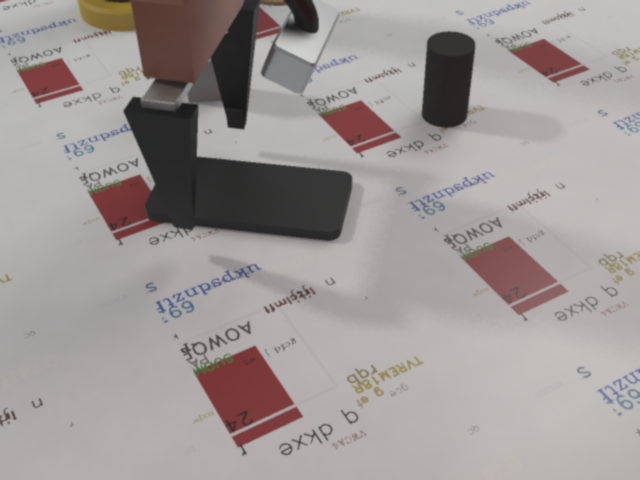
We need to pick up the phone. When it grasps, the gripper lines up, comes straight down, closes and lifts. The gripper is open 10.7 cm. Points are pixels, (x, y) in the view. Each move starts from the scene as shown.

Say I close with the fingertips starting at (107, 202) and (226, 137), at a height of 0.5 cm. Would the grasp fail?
Yes

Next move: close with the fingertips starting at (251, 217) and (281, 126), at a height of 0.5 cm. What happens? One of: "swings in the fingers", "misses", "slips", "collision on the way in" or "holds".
collision on the way in

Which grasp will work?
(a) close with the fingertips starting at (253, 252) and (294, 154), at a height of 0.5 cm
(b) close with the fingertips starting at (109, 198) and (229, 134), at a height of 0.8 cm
(a)

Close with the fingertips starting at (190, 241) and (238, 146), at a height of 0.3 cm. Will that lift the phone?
Yes.

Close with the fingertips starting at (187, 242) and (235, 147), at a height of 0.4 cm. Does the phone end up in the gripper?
Yes.

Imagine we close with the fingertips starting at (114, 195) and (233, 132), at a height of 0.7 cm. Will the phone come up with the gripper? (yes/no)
no

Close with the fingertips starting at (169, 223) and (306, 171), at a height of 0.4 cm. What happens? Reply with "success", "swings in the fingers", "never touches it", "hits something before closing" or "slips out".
hits something before closing

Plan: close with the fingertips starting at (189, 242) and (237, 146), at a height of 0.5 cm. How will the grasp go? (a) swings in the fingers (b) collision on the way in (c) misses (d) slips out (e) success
e
